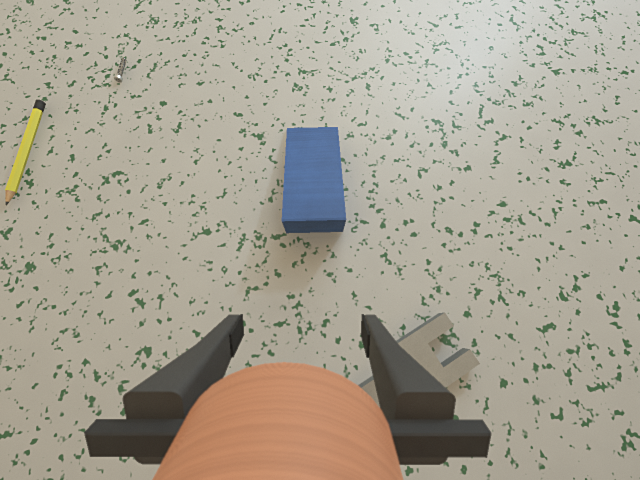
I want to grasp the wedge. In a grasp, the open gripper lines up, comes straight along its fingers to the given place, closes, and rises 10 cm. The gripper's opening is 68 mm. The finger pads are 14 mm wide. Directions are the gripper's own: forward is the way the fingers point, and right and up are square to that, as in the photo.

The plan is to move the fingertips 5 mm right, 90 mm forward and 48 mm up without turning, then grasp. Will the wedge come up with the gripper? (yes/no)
yes

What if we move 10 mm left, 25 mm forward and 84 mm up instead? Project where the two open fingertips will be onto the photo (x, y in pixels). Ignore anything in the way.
(228, 174) and (342, 174)

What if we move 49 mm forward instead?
(261, 289) and (351, 289)

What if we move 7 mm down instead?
(244, 334) and (360, 334)

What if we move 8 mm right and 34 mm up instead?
(255, 268) and (378, 268)

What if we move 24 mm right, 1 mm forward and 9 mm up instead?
(285, 309) and (403, 310)

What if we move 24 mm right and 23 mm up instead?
(283, 287) and (404, 288)

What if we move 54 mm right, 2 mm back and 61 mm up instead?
(338, 220) and (469, 220)

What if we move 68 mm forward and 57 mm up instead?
(262, 211) and (351, 211)
